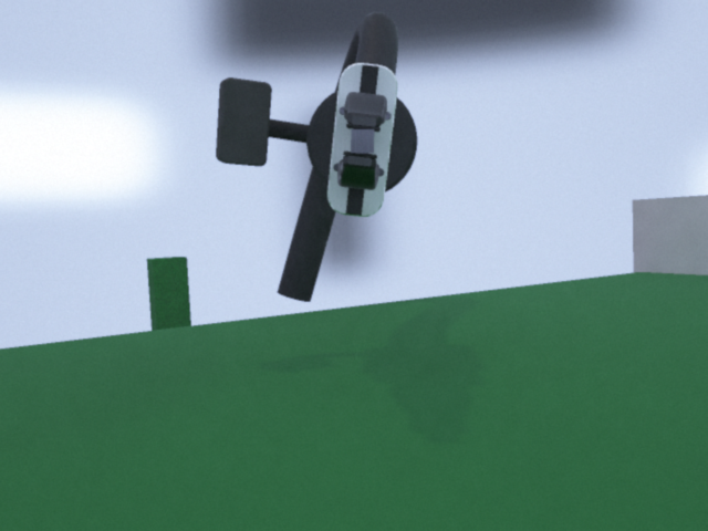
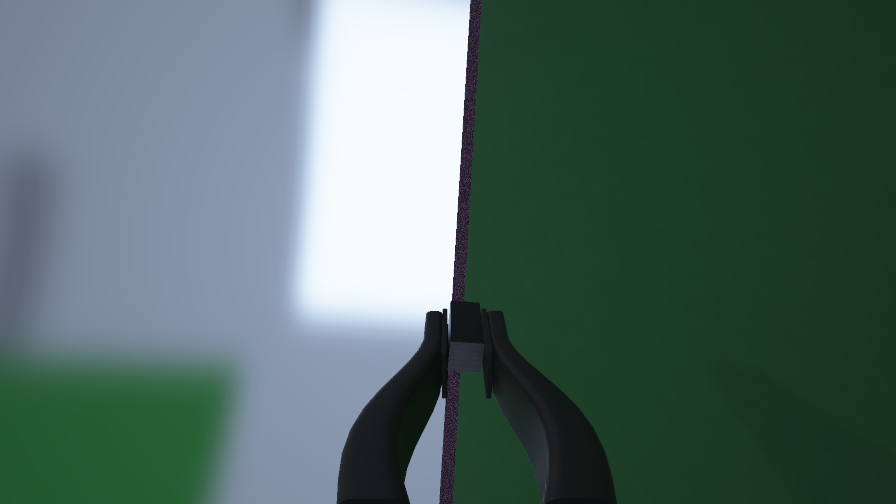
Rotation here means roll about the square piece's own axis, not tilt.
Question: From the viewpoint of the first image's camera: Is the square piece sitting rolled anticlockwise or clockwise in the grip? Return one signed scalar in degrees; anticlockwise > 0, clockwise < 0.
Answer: 5
